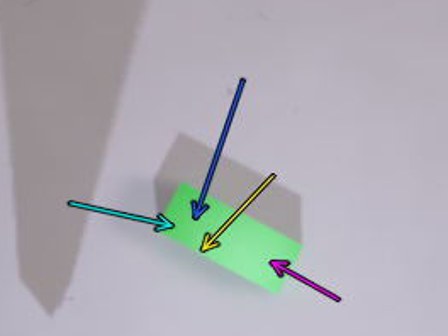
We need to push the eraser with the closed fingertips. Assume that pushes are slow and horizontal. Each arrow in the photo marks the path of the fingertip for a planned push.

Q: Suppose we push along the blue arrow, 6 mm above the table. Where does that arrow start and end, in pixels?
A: From [243, 80] to [195, 217]

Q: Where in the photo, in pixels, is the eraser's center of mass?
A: [230, 238]

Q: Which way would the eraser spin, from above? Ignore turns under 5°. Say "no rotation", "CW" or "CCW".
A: CCW
